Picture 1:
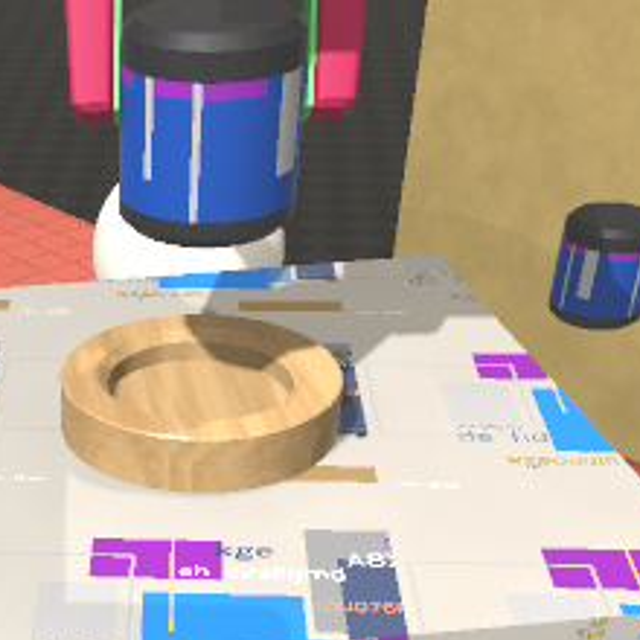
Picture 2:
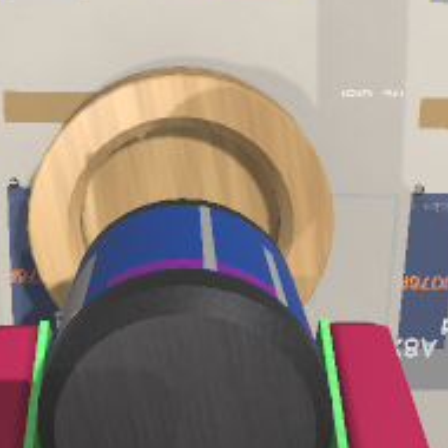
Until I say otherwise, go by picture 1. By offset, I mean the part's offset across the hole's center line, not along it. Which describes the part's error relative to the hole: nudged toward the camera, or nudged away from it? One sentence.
It's nudged away from the camera.
